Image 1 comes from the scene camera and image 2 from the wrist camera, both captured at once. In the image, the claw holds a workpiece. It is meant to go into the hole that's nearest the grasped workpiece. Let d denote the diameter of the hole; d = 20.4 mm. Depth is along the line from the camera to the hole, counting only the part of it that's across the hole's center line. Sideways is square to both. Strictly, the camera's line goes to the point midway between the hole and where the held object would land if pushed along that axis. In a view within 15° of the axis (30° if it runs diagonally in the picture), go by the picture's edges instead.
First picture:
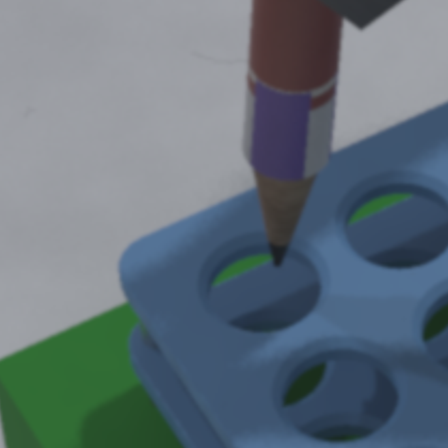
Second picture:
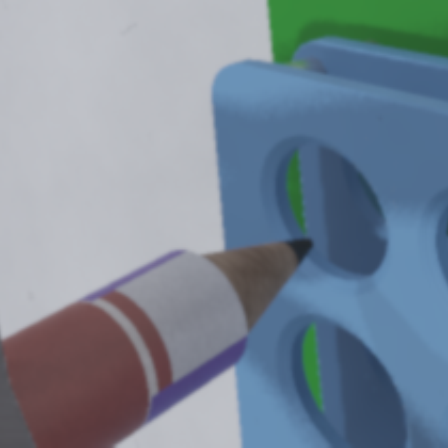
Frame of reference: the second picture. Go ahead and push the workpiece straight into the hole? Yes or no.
No. Swing the workpiece's back end 4 degrees toward the top of the picture and 6 degrees further from the camera, pivoting on its leading end. Shift the workpiece 2.9 mm toward the top of the picture. Then slide it straight in.
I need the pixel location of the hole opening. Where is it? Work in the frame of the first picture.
[264, 282]
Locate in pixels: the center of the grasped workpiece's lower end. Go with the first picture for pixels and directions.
[277, 264]
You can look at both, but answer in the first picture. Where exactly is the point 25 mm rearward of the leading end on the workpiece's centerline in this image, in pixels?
[285, 166]
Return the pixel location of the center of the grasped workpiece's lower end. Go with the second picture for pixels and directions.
[309, 242]
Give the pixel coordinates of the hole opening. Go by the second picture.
[322, 213]
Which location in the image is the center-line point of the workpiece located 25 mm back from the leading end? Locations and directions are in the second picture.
[216, 297]
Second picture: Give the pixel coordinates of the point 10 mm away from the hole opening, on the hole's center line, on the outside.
[282, 230]
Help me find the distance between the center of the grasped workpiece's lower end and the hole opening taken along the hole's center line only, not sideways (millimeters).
6.3
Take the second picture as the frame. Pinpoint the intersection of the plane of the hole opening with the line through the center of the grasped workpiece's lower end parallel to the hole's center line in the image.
[334, 232]
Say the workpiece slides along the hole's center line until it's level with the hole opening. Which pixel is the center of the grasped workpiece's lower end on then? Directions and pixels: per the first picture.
[279, 286]
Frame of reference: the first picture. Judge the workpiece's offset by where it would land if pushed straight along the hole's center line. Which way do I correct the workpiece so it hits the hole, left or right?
left
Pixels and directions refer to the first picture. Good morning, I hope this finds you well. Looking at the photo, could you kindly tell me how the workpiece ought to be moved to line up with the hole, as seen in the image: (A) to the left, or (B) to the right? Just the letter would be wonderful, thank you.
A
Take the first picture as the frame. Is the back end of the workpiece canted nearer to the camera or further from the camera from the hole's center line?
Further
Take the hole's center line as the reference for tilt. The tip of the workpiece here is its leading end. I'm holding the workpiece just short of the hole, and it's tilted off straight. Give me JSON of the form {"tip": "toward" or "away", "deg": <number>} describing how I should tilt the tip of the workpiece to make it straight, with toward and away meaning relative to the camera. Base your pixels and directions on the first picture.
{"tip": "away", "deg": 3}
